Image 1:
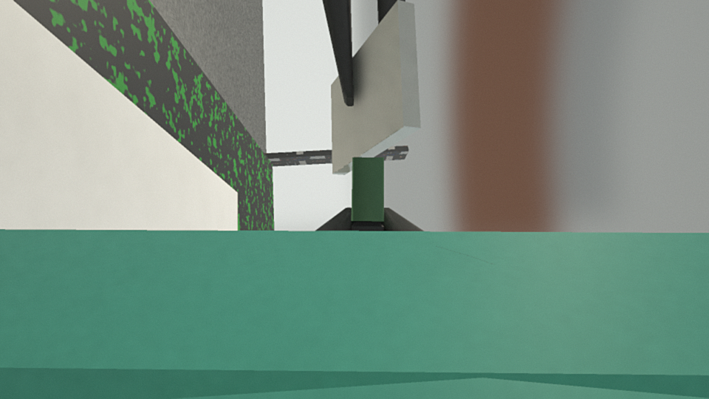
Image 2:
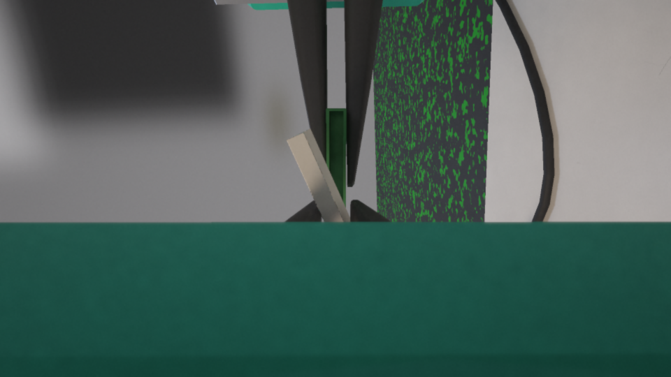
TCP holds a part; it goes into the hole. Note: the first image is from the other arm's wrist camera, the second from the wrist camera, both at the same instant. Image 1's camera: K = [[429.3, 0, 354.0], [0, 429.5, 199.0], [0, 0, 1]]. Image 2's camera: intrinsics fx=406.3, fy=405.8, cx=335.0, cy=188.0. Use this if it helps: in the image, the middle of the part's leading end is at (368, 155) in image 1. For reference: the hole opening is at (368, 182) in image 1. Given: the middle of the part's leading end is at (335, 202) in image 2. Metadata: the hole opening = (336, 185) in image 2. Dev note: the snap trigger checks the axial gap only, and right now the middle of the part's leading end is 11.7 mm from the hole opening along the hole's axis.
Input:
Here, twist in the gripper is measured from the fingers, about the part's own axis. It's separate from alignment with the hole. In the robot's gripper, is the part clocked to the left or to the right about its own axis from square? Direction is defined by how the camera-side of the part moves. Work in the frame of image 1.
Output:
right

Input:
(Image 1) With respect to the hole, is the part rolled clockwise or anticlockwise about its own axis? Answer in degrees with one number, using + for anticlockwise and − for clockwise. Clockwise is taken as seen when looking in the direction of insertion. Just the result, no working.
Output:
24

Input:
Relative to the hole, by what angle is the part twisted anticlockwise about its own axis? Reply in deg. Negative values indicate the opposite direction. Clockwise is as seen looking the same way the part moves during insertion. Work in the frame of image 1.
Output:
24

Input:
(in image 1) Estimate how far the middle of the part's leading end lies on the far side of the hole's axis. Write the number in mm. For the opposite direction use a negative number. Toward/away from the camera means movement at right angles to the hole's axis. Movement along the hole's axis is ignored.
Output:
6
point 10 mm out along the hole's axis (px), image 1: (368, 156)
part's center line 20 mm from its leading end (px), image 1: (366, 105)
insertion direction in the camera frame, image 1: [-0.01, 0.99, -0.17]
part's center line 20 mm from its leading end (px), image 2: (336, 213)
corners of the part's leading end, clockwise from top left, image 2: (297, 134), (310, 128), (372, 267), (359, 272)
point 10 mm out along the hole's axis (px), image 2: (335, 189)
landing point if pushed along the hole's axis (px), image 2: (336, 197)
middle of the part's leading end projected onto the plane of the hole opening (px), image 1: (368, 185)
